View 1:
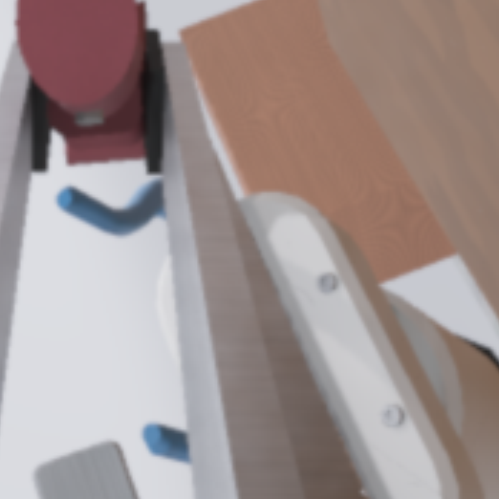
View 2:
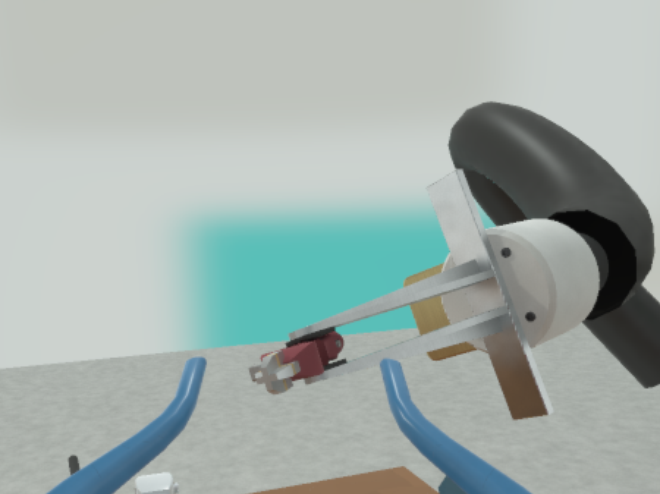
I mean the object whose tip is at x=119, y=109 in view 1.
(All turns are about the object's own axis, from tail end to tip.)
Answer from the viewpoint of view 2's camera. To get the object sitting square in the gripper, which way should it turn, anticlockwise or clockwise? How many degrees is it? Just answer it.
anticlockwise, 5.1°
